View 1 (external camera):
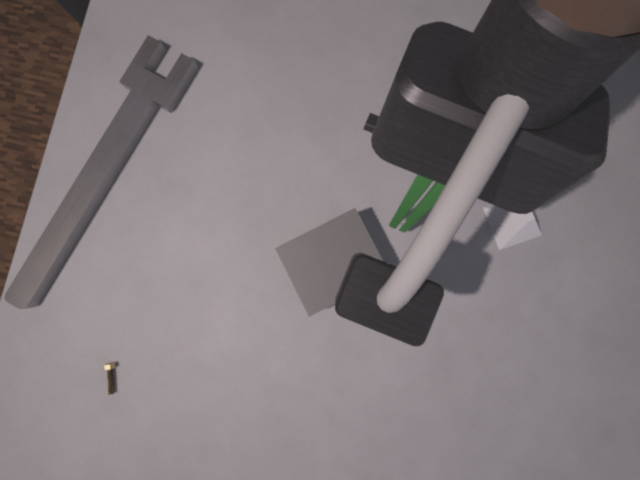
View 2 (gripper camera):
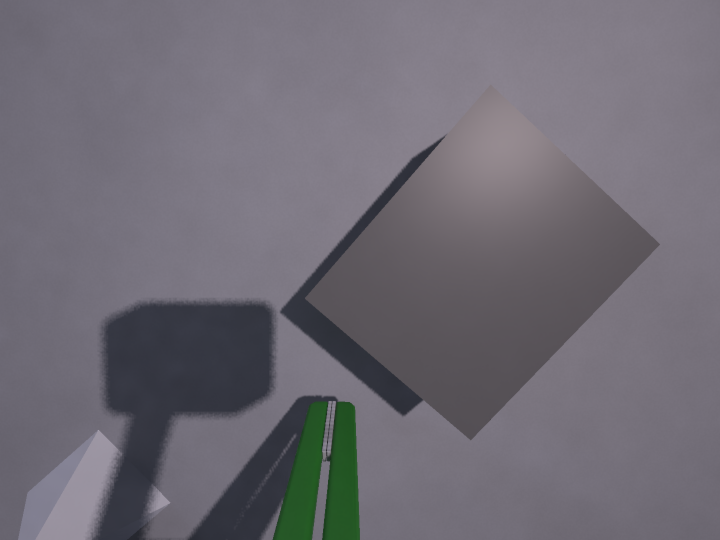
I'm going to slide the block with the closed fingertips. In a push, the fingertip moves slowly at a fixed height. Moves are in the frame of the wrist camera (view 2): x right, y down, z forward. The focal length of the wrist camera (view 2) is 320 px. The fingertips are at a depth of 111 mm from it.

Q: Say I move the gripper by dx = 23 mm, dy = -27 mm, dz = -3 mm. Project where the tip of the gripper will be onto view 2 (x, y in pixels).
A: (399, 328)

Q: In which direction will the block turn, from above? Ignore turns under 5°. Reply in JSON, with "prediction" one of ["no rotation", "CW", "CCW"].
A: {"prediction": "no rotation"}
